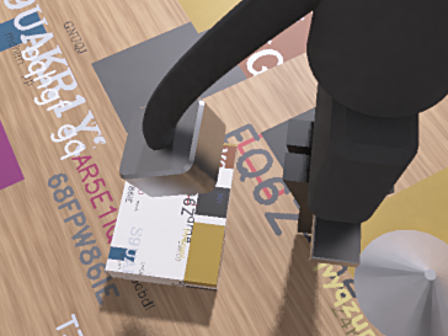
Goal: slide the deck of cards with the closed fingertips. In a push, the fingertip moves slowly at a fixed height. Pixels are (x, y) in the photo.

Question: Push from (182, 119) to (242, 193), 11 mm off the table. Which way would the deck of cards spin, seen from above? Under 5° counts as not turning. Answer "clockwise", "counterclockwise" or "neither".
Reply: clockwise
